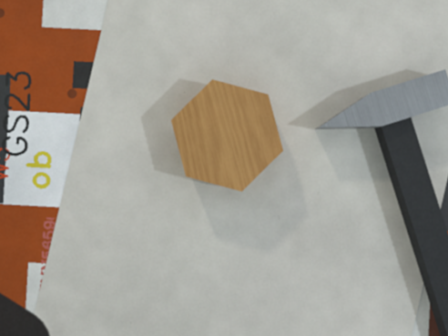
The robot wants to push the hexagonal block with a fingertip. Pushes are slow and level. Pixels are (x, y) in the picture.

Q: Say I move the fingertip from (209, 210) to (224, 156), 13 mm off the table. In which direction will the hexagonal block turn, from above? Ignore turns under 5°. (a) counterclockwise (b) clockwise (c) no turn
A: c
